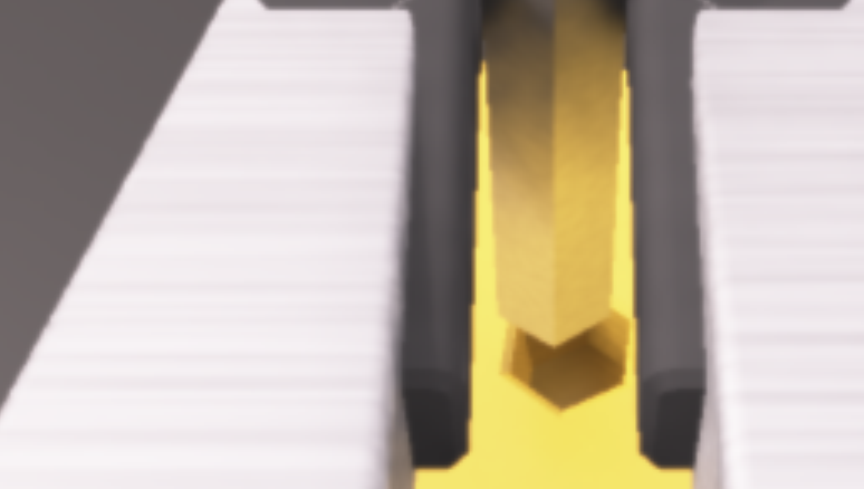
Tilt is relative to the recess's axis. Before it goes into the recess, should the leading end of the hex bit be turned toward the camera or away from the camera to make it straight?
toward
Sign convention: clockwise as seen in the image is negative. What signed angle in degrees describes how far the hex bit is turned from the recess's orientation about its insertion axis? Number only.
7
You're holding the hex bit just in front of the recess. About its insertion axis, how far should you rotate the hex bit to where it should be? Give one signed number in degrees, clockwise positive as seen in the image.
+7°
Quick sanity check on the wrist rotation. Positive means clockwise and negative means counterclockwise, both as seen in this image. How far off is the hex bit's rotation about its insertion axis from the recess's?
-7°
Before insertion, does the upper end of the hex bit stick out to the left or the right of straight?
right
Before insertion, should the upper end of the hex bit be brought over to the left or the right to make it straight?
left
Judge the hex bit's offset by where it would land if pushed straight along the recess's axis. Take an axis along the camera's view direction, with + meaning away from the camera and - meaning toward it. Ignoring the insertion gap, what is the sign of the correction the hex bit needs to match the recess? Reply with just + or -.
+
